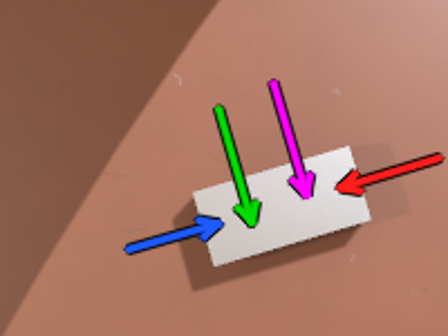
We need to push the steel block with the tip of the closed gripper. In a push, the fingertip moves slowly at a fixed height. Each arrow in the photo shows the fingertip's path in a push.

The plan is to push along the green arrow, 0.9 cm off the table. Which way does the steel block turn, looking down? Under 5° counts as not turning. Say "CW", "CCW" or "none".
CCW
